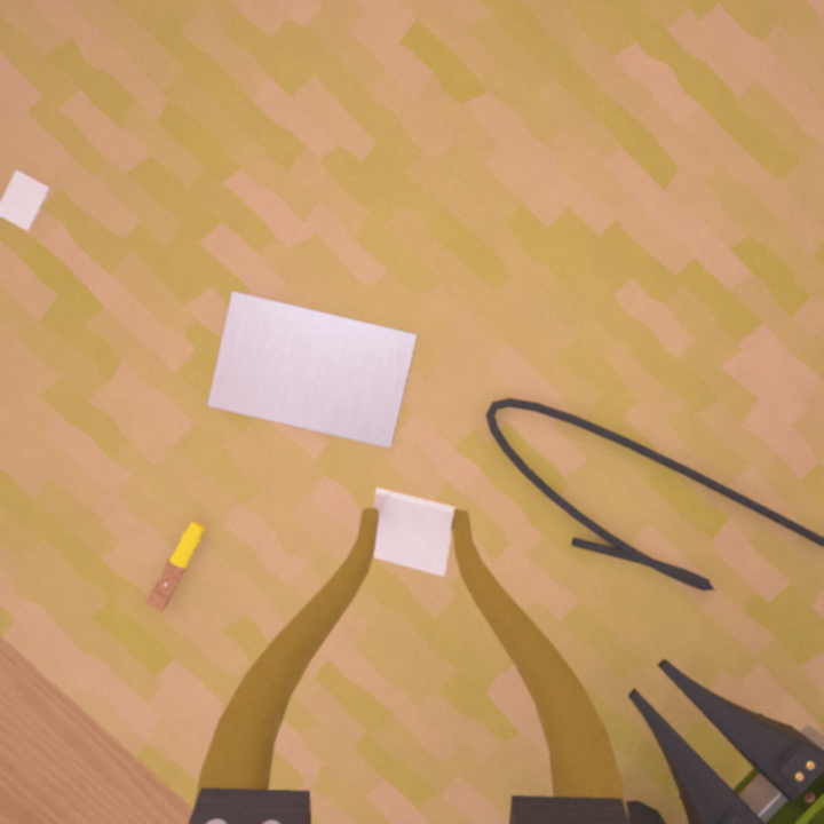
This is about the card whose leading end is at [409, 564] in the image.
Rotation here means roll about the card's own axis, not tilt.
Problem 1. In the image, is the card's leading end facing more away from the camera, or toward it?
Away
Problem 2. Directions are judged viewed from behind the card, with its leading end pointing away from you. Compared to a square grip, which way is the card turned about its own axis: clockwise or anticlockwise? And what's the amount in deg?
15 degrees clockwise
